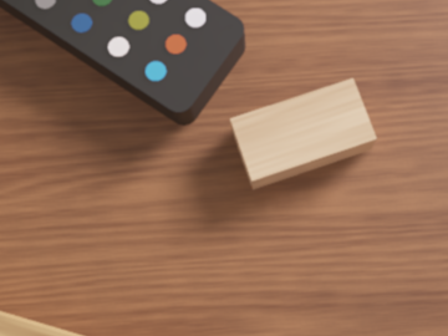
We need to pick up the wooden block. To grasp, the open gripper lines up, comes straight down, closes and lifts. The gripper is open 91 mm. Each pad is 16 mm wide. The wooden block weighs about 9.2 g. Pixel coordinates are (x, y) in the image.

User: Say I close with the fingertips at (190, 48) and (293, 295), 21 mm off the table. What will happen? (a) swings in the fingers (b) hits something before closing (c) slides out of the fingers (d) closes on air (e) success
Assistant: d
